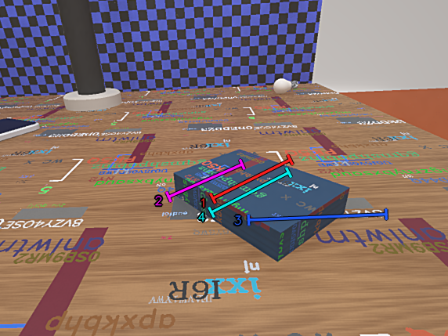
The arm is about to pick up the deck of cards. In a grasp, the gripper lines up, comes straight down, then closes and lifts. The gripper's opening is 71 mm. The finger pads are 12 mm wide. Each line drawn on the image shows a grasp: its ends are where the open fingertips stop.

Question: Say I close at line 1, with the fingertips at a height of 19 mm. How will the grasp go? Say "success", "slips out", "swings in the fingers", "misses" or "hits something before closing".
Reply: misses
